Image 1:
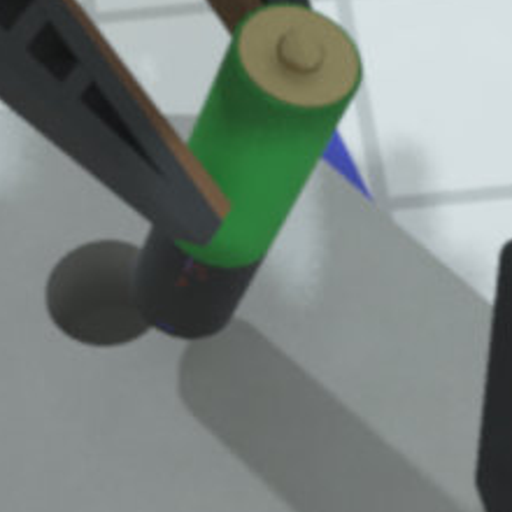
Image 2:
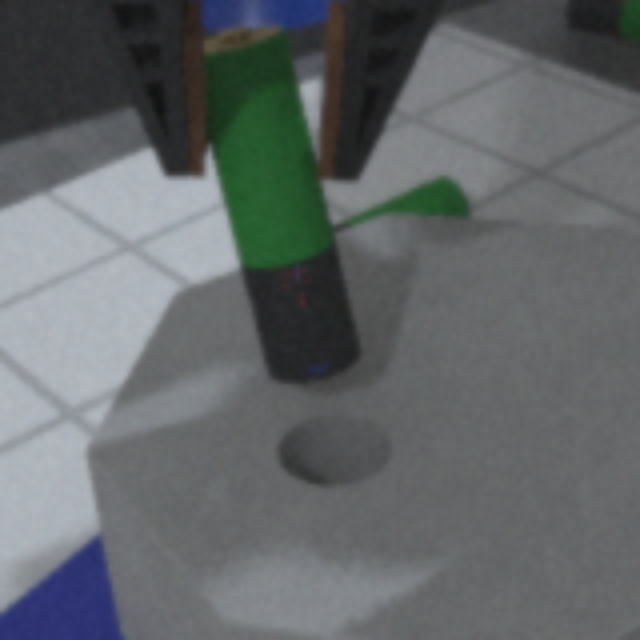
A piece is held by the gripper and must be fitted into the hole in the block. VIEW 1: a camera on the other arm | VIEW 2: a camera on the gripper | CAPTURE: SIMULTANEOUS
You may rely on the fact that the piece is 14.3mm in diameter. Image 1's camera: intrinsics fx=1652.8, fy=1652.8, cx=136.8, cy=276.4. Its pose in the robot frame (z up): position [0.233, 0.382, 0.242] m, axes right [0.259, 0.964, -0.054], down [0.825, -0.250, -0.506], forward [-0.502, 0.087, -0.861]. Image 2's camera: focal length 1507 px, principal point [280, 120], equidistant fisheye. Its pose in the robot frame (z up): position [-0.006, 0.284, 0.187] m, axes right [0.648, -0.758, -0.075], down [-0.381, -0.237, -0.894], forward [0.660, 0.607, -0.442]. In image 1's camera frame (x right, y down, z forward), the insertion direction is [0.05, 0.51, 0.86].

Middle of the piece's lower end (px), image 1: [183, 292]
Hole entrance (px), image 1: [106, 292]
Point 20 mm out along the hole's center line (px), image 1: [95, 212]
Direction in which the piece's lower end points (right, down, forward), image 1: [-0.22, 0.50, 0.84]
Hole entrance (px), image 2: [334, 449]
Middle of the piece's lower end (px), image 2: [315, 364]
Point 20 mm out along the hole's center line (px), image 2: [326, 336]
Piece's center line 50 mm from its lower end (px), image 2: [235, 39]
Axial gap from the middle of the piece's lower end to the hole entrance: 7 mm
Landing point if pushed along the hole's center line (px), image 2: [318, 403]
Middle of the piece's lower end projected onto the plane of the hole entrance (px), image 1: [184, 319]

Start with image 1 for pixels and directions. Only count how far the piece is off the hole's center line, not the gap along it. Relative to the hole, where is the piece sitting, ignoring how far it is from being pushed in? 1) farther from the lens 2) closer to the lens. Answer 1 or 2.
2

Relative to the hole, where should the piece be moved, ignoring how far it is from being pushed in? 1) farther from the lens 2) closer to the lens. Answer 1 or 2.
1

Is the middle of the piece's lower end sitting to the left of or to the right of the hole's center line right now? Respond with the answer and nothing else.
Right

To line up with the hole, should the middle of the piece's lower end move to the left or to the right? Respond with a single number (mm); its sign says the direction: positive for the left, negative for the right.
10

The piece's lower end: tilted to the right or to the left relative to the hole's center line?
Left
